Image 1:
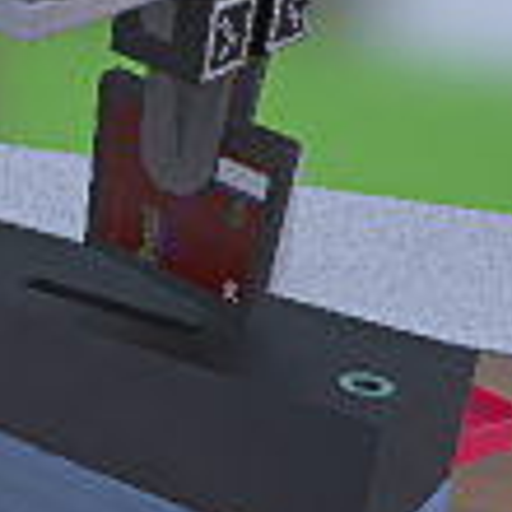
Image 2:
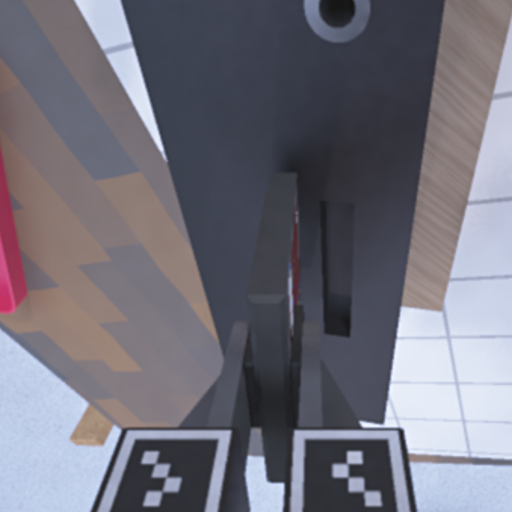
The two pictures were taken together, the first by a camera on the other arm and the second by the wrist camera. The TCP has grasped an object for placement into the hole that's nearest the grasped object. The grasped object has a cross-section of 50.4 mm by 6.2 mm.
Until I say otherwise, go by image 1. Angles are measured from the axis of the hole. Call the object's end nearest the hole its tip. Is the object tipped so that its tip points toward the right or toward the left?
Its tip points toward the left.

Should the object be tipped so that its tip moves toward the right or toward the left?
Its tip should move toward the right.

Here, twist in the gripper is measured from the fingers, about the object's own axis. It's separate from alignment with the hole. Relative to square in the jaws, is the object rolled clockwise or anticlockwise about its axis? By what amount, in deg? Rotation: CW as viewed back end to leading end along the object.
0 degrees

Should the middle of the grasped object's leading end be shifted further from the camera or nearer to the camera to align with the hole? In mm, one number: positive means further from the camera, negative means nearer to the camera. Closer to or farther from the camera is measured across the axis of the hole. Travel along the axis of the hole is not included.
-4.5

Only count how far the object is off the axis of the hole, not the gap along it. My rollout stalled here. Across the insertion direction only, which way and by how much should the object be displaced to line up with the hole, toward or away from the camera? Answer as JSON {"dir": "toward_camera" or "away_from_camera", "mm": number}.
{"dir": "toward_camera", "mm": 4.5}

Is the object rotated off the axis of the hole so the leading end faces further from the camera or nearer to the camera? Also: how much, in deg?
further, 15 degrees
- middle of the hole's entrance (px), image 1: (108, 305)
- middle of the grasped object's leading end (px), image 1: (169, 282)
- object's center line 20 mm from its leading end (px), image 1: (180, 211)
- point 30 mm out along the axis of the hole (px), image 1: (117, 183)
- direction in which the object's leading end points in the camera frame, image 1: [-0.12, 0.76, 0.64]
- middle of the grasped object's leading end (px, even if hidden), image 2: (287, 262)
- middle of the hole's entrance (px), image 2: (337, 278)
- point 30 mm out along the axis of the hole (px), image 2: (315, 369)
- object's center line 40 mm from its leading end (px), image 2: (276, 379)
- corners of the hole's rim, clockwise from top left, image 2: (319, 200), (354, 203), (350, 337), (323, 333)
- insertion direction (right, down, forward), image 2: [0.20, -0.71, 0.67]
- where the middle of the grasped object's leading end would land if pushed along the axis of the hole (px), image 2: (292, 247)
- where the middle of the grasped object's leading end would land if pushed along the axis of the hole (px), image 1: (167, 304)
